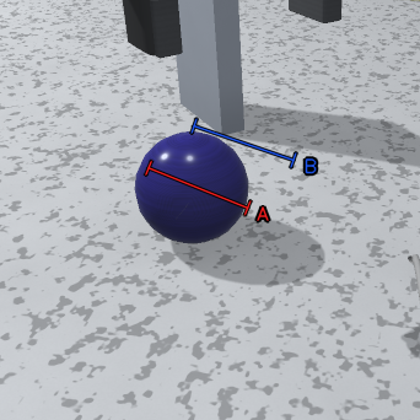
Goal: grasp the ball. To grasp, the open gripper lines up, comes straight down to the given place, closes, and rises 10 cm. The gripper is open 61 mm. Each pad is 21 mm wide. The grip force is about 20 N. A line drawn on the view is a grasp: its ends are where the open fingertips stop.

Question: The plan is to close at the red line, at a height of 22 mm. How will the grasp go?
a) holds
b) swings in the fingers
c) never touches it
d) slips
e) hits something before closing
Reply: a
